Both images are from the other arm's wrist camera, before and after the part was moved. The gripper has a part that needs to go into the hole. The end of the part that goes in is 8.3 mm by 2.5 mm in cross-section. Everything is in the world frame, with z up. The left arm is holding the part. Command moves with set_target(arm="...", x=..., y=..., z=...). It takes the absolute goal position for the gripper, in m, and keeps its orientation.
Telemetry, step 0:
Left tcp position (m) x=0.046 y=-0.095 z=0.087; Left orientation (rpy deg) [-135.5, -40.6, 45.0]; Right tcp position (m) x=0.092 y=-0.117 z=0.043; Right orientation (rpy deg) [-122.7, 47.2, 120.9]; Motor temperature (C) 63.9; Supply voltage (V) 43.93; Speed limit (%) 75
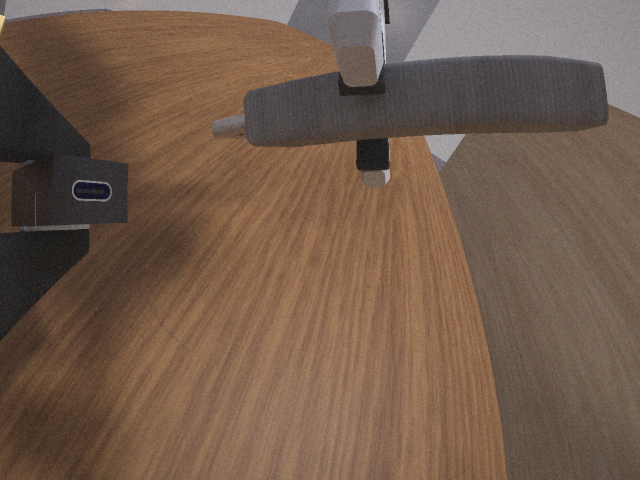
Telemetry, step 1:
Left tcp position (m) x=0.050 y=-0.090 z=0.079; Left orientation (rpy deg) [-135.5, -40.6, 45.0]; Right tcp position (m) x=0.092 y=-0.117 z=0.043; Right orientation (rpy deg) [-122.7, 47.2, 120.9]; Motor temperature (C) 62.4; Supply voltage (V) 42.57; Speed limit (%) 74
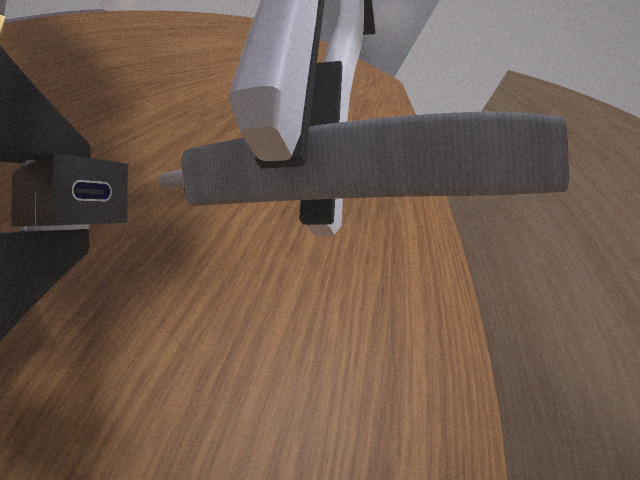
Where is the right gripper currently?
x=0.092 y=-0.117 z=0.043
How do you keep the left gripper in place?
set_target(arm="left", x=0.050, y=-0.090, z=0.079)
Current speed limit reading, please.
74%
